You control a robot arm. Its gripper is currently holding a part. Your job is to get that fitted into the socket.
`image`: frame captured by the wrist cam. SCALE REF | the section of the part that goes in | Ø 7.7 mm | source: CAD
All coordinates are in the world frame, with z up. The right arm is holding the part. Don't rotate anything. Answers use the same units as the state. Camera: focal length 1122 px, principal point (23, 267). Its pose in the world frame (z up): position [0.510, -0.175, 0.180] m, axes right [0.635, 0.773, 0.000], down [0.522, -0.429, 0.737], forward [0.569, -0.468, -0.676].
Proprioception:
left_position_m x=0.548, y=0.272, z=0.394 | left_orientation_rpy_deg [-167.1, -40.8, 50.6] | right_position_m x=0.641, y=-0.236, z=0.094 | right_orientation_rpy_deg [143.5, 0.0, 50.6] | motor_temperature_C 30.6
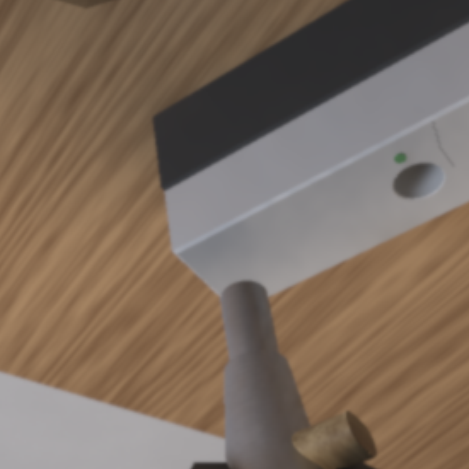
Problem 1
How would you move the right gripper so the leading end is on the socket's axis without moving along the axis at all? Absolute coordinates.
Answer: x=0.655, y=-0.207, z=0.094
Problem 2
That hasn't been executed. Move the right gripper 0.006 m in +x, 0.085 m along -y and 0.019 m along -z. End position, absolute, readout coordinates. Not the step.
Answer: x=0.647, y=-0.321, z=0.075
